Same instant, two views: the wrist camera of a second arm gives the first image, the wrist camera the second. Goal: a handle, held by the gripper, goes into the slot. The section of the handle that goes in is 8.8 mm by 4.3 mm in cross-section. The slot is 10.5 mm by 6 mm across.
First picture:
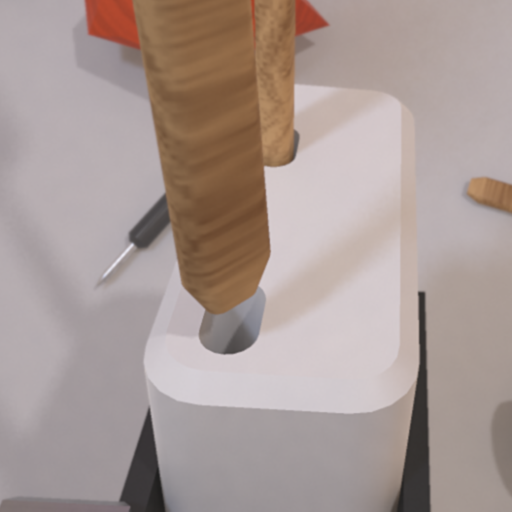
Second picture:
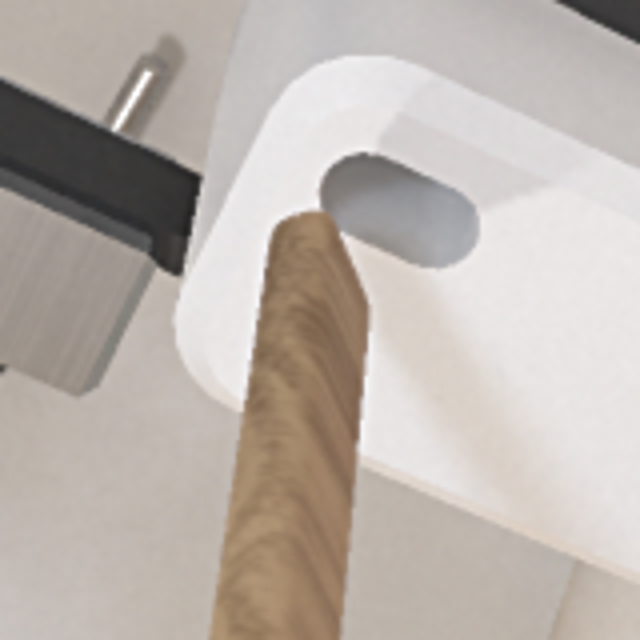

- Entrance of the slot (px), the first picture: (233, 315)
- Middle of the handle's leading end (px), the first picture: (230, 297)
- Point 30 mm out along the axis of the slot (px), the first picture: (220, 54)
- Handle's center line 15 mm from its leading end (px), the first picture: (214, 166)
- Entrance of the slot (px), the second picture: (399, 211)
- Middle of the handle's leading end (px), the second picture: (323, 248)
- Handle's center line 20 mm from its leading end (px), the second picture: (304, 413)
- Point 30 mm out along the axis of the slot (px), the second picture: (371, 479)
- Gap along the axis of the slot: 6.9 mm
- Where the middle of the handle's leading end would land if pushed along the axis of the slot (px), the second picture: (331, 192)
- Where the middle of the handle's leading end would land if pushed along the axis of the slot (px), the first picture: (233, 347)

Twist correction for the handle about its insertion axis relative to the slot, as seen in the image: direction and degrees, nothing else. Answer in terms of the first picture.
counterclockwise 44°

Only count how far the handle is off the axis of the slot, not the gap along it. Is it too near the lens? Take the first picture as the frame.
Yes

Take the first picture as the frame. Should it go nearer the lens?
No

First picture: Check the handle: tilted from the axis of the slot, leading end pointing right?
Yes

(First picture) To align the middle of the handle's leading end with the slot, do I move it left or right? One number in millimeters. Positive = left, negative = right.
-0.2

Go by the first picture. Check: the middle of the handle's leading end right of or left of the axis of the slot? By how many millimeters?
0.2 mm left

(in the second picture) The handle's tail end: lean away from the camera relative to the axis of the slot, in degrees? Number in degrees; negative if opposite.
-3

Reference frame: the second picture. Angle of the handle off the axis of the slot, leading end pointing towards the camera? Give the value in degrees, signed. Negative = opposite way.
-3
